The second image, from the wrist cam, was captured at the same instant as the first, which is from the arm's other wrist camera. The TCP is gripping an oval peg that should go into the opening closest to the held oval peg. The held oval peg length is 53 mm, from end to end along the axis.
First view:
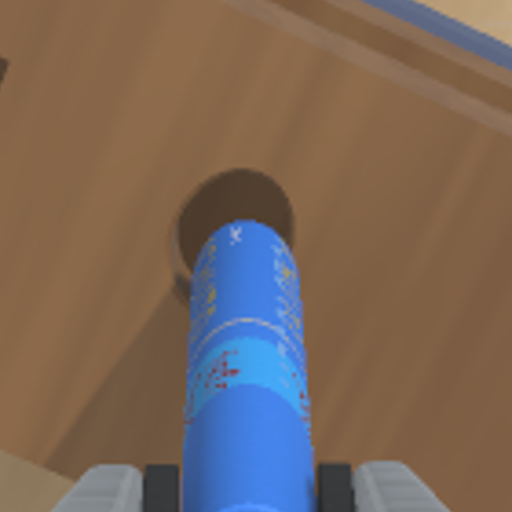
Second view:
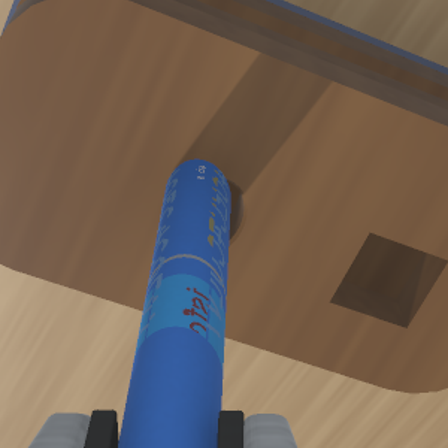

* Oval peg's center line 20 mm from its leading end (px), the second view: (187, 289)

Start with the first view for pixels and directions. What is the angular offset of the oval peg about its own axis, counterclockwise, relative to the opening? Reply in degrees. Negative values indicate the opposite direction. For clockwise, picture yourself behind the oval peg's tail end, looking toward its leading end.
25

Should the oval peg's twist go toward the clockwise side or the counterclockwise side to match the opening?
clockwise
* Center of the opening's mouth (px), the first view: (229, 245)
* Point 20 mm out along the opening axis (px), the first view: (208, 329)
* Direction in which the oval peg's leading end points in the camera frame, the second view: [0.01, -0.35, 0.94]
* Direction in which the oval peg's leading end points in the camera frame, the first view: [-0.01, -0.46, 0.89]

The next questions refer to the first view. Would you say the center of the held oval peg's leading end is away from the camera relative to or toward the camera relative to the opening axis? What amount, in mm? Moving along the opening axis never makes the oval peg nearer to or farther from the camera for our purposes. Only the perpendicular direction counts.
Away, 3.3 mm

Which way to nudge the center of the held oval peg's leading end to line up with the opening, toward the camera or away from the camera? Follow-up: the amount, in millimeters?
Toward, 3.3 mm
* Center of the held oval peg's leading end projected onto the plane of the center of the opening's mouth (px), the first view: (246, 288)
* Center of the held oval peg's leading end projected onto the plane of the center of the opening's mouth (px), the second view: (197, 196)

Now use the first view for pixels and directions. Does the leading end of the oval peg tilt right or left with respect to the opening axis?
Left

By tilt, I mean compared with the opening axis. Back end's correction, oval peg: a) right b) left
b
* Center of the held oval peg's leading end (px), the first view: (245, 289)
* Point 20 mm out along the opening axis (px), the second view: (212, 315)
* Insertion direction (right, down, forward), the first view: [0.06, -0.44, 0.89]
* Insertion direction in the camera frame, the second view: [-0.06, -0.37, 0.93]
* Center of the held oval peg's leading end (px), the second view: (197, 198)
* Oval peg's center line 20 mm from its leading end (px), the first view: (246, 385)
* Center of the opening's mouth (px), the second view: (208, 218)

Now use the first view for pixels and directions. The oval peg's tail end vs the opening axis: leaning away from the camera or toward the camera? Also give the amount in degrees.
0°

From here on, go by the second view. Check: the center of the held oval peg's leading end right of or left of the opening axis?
Left

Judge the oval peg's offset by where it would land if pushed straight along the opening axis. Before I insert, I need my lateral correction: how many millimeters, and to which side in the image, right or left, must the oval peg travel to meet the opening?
1.3 mm, right

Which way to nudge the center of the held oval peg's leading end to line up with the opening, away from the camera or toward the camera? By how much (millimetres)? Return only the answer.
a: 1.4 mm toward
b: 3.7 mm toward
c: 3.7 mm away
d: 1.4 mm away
c

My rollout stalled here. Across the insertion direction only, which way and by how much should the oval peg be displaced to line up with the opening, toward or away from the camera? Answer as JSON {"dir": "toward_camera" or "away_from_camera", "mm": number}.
{"dir": "away_from_camera", "mm": 3.7}
